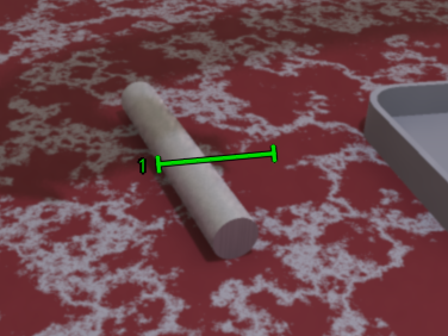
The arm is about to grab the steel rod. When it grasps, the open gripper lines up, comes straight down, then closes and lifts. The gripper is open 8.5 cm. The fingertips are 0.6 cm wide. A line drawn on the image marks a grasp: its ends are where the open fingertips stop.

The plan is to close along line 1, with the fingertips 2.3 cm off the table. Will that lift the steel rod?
No.
